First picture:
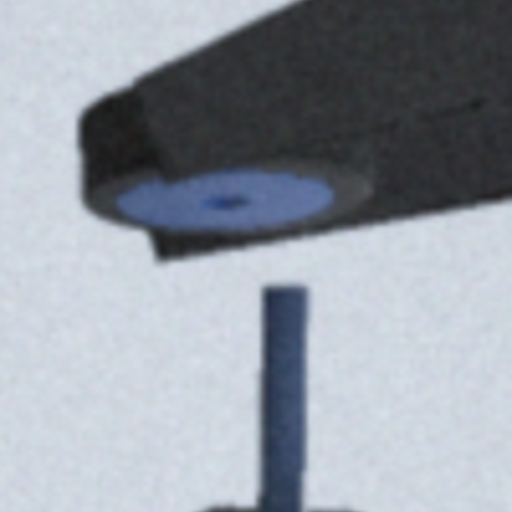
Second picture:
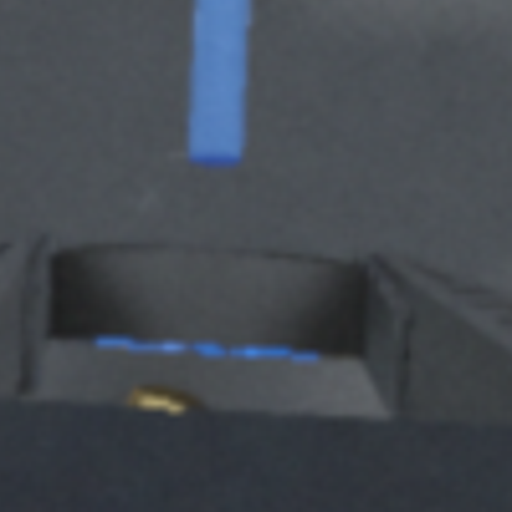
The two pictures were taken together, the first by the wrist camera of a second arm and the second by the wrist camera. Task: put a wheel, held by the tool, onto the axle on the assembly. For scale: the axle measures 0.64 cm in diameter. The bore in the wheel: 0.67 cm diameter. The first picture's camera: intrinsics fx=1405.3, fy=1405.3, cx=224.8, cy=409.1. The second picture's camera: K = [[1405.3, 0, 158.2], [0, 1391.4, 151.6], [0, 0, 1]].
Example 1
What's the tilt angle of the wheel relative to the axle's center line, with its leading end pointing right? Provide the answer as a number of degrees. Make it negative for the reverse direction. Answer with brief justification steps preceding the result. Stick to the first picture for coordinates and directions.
Leading end at (225, 202)
10 mm back along its center line: (223, 130)
If it were straight, that would be at (227, 130)
The difference has a component of 4.3 px left
At about 7.41 px/mm, that's 4.3 / 7.41 = 0.6 mm
Its back end leans asin(0.6 / 10) = 3° that way, so its leading end points right
Final answer: +3
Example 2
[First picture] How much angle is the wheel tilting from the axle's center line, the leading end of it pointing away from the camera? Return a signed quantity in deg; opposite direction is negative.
0
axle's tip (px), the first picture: (285, 287)
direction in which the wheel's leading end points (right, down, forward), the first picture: [0.03, 0.99, -0.11]
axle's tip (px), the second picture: (214, 159)
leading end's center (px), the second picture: (210, 259)
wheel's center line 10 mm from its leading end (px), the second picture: (205, 339)
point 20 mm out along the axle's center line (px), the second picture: (207, 324)
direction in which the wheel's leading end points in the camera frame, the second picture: [0.06, -0.99, 0.15]
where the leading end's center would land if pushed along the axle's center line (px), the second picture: (214, 172)
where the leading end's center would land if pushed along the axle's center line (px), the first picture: (223, 285)
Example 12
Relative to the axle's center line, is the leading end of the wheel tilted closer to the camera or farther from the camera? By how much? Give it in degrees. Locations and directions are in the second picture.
closer, 3°
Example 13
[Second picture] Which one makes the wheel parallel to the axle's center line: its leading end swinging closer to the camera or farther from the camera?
farther
